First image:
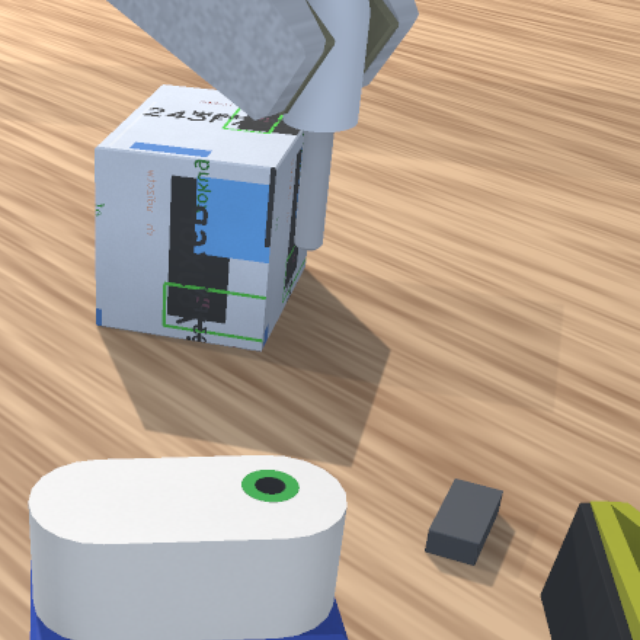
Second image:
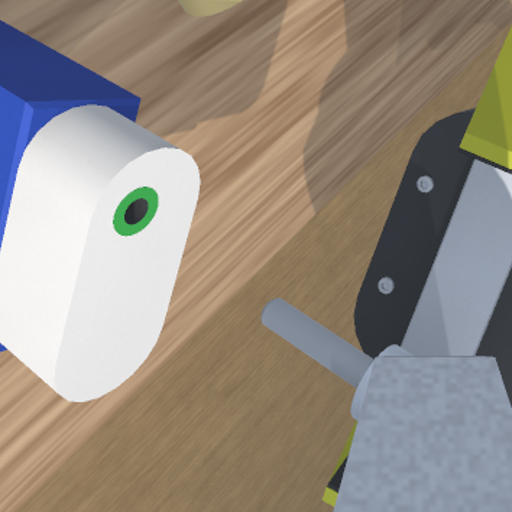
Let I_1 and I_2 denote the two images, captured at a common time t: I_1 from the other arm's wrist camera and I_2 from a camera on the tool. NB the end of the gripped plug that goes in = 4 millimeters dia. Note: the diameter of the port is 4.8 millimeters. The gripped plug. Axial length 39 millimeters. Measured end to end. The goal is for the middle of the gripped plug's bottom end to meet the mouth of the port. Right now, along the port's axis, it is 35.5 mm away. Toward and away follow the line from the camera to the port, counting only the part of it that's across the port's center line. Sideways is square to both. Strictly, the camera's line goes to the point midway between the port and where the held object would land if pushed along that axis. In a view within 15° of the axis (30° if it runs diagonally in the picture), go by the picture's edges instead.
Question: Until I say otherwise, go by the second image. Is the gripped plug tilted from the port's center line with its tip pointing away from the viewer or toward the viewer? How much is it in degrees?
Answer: 1 deg toward
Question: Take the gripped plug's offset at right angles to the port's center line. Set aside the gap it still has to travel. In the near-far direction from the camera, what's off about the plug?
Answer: It's too near the camera.
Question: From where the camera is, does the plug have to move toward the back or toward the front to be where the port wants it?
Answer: back
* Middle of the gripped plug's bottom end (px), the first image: (308, 246)
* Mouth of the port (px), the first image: (270, 485)
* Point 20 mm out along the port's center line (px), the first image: (281, 371)
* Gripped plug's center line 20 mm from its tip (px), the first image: (321, 104)
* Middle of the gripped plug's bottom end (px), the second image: (268, 309)
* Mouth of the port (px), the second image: (136, 211)
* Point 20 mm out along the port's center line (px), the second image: (222, 268)
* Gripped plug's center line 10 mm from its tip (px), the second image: (326, 347)
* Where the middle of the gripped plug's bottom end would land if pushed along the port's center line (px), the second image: (100, 196)
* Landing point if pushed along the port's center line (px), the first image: (286, 456)
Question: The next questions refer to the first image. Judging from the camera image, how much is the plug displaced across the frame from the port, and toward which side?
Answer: 2.1 mm toward the right
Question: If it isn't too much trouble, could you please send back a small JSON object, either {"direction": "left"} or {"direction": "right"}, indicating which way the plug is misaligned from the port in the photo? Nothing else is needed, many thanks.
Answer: {"direction": "right"}
